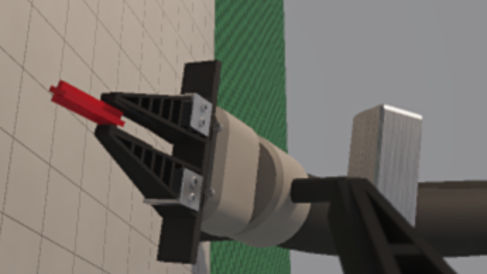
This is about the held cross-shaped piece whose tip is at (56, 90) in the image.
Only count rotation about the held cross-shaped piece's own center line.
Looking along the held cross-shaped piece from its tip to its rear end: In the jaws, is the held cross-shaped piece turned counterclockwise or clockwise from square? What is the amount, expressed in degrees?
Clockwise, 19°
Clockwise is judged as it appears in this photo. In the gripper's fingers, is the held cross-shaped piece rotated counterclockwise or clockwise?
Clockwise
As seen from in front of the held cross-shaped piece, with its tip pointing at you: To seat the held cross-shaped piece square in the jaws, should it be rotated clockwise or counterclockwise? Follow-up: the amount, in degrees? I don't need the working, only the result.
Counterclockwise, 19°
